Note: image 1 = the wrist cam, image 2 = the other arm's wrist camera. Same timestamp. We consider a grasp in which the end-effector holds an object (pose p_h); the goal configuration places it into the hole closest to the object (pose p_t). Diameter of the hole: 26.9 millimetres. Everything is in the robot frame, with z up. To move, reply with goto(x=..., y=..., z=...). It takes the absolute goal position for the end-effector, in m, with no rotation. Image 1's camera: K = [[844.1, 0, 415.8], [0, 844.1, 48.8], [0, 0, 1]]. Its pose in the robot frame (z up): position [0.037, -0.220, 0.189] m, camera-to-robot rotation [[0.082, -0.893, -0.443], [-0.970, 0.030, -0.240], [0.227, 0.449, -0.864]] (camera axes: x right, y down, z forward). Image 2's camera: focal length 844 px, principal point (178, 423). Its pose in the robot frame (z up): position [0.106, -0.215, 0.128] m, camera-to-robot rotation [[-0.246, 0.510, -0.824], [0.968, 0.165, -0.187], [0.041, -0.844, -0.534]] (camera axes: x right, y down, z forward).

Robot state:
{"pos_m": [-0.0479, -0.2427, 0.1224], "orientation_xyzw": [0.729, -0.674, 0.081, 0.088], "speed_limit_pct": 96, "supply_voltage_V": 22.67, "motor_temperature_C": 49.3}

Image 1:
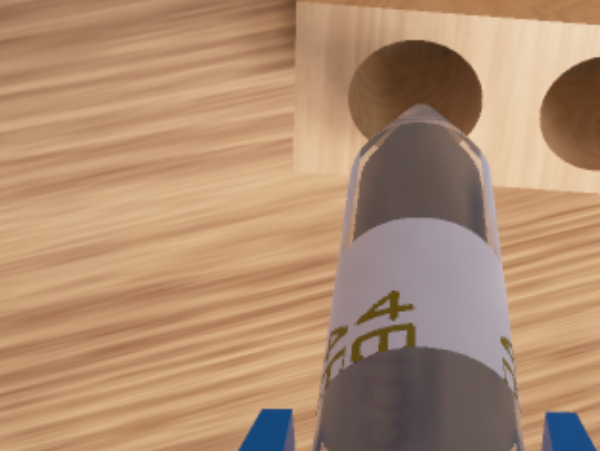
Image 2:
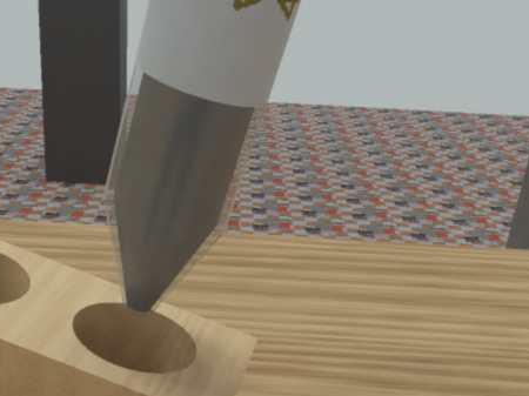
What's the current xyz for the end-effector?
[-0.0479, -0.2427, 0.1224]
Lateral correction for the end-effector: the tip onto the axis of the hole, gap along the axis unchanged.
goto(x=-0.0479, y=-0.2416, z=0.1221)
